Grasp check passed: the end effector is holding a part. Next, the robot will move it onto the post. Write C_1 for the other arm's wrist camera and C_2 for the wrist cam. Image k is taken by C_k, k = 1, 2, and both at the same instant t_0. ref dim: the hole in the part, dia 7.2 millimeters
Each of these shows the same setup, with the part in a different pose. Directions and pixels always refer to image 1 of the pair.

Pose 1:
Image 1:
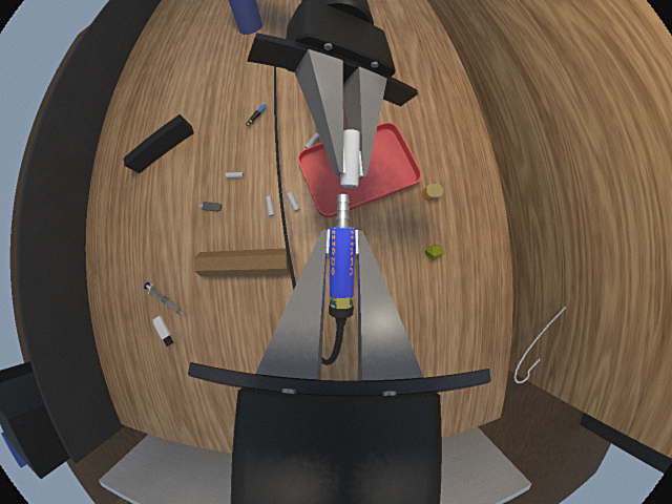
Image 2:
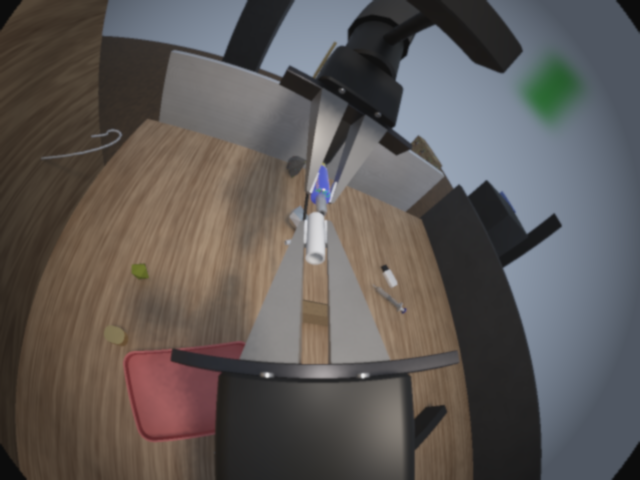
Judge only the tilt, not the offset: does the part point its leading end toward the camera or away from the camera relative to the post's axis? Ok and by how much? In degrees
toward, 1°
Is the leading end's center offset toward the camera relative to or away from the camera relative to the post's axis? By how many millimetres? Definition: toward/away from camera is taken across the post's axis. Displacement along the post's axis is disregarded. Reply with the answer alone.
away, 2 mm
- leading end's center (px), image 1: (349, 186)
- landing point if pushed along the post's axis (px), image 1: (349, 195)
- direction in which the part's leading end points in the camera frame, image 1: [-0.04, 1.00, 0.09]

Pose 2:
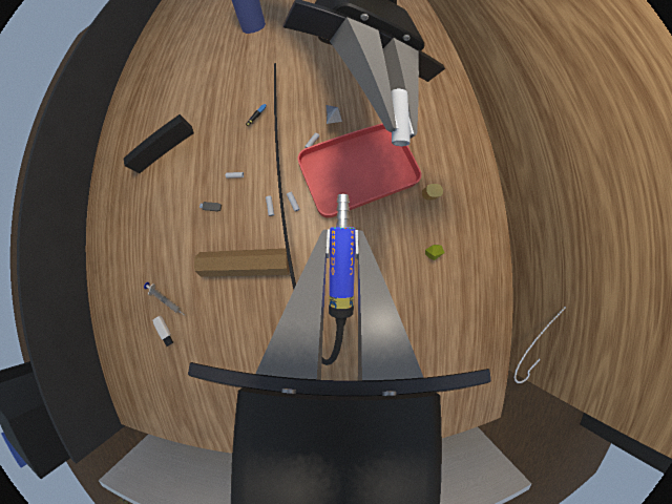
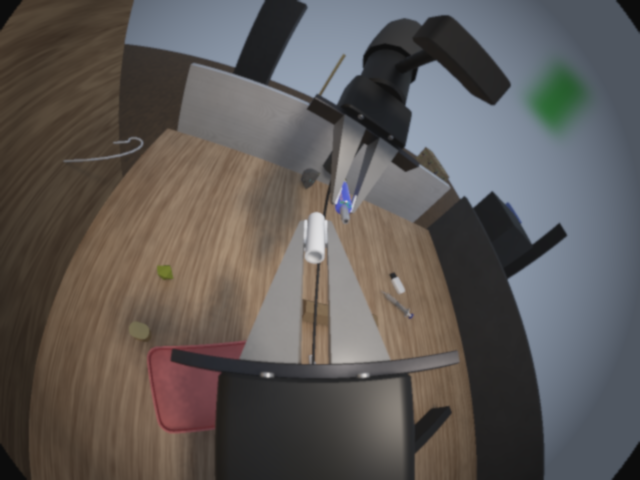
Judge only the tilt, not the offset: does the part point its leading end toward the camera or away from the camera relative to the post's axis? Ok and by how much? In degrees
toward, 1°
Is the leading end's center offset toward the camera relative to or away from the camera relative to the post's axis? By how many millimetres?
toward, 4 mm
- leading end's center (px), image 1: (400, 143)
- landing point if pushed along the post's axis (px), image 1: (401, 194)
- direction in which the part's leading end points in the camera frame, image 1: [-0.03, 0.99, 0.10]

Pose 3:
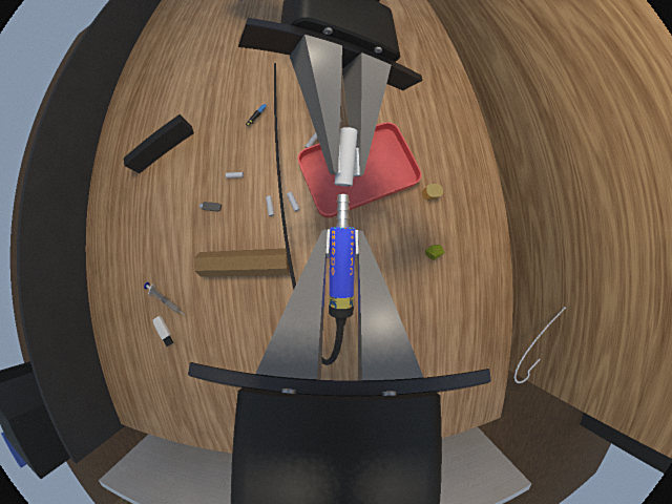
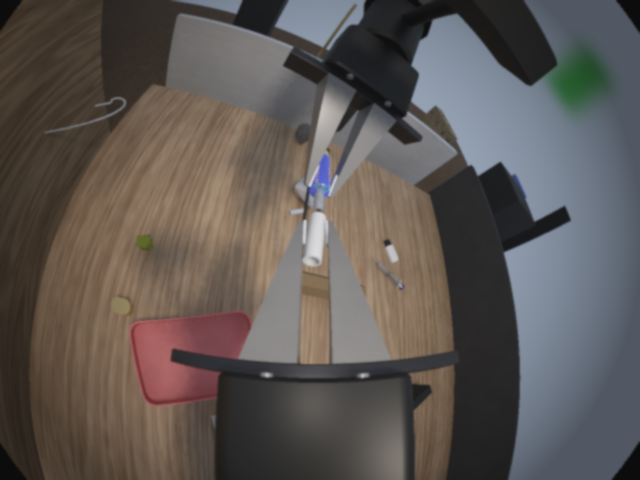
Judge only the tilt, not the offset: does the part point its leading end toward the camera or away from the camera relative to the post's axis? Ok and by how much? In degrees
away, 1°
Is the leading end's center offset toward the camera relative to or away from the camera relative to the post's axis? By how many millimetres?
0 mm
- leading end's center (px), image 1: (343, 185)
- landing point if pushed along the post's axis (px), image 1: (343, 194)
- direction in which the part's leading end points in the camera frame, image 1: [-0.10, 0.99, 0.13]
